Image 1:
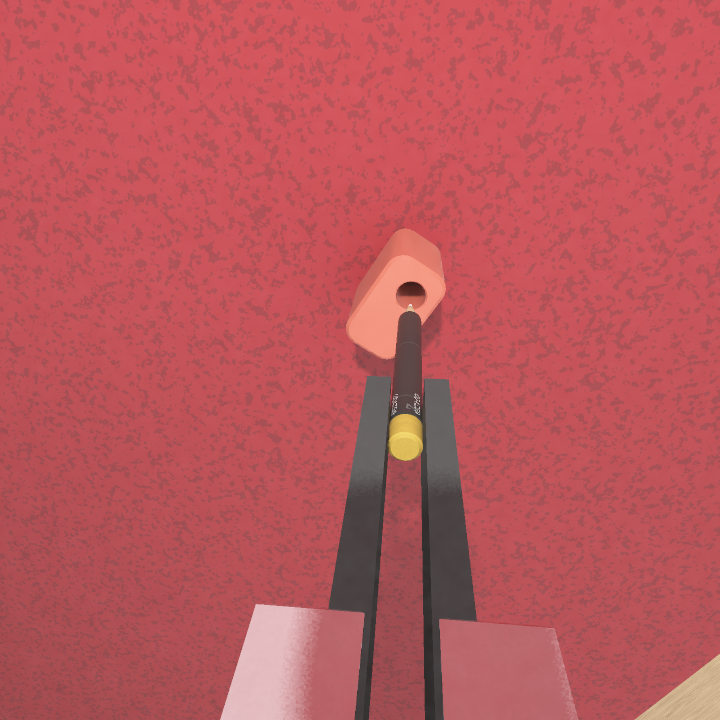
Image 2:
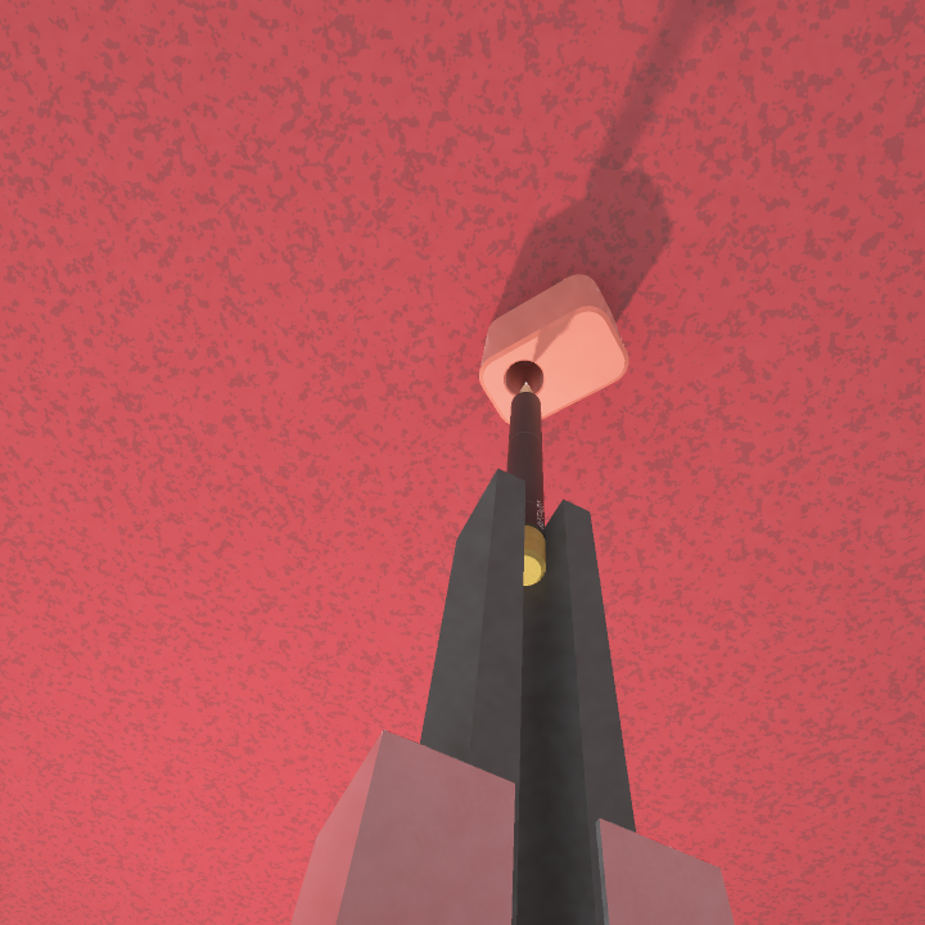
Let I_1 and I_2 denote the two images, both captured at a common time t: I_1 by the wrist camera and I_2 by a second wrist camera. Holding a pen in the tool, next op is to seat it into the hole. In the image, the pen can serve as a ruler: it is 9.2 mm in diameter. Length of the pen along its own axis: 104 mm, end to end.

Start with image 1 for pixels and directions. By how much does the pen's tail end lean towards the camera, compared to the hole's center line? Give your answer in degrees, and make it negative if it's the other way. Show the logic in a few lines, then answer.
Leading end at (410, 305)
50 mm back along its center line: (408, 356)
If it were straight, that would be at (409, 356)
The difference has a component of 0.5 px towards the camera
At about 2.57 px/mm, that's 0.5 / 2.57 = 0.2 mm
Its tail end leans asin(0.2 / 50) = 0° that way
So: 0
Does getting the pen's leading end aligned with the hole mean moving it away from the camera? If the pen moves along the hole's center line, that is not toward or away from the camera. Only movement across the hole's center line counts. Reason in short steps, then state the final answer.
Image 1: leading end at (410, 305), hole at (410, 296)
Image 2: leading end at (526, 383), hole at (524, 379)
Let g be the gap along the axis, d the offset away from image 1's camera, and s the offset to the right in image 1
s ≈ -0.1 mm
In image 1 it looks 3.7 mm out along the axis: 0.34 g + 0.94 d = 3.7
In image 2 it looks 1.4 mm out along the axis: 0.34 g - 0.85 d - 0.4 s = 1.4
Solving: g = 7.3 mm, d = 1.3 mm
So: no
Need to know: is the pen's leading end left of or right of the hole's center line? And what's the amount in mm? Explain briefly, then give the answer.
Leading end at (410, 305), hole at (410, 296)
Gap along the axis ≈ 7.2 mm
Pushed straight in, it lands at (410, 299)
Its miss has a component of 0.3 px left
Scale that way ≈ 2.27 px/mm
Offset = 0.3 / 2.27 = 0.1 mm
So: 0.1 mm left
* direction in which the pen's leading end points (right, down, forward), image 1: [0.10, -0.45, 0.89]
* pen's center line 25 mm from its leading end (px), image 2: (525, 413)
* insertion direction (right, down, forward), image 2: [0.09, -0.45, 0.89]
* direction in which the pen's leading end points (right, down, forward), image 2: [0.09, -0.46, 0.88]
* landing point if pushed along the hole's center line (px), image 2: (526, 376)
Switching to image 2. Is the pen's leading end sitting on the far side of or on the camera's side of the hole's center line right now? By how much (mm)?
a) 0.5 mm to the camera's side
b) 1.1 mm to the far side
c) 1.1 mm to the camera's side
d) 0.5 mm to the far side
c
